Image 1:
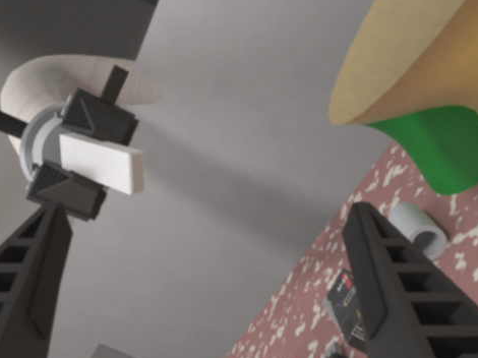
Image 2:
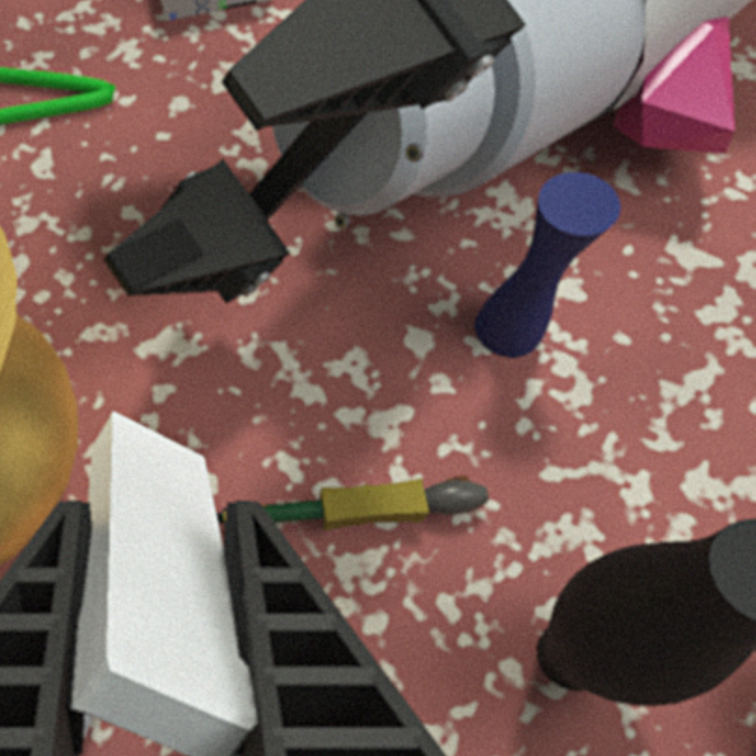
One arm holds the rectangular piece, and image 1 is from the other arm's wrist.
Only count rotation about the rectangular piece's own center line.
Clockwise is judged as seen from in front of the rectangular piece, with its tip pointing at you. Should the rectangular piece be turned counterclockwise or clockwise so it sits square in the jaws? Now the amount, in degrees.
30° clockwise

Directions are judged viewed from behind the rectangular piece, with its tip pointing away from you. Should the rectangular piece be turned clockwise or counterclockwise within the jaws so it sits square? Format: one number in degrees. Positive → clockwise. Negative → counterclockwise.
-30

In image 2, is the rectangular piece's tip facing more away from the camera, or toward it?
Away
